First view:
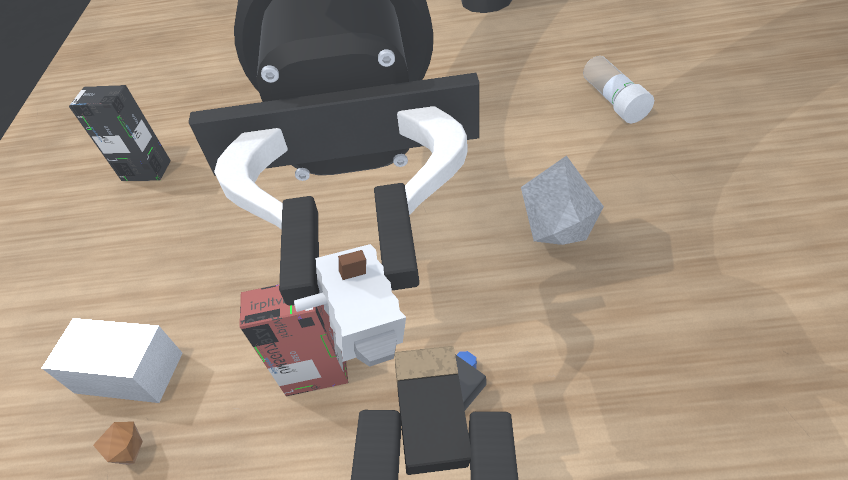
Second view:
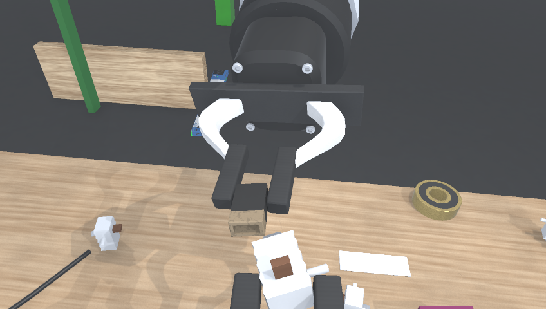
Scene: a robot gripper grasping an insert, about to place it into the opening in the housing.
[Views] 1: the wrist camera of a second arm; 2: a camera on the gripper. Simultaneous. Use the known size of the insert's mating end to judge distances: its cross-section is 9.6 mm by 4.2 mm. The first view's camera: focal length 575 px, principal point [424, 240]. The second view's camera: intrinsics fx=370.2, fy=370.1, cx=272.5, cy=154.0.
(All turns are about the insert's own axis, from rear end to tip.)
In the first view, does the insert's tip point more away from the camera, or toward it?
toward

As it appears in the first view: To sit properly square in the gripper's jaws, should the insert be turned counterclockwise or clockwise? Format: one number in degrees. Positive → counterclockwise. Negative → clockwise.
10

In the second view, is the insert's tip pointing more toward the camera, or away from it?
away

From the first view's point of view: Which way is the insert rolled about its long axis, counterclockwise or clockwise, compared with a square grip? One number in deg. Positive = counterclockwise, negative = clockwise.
-10
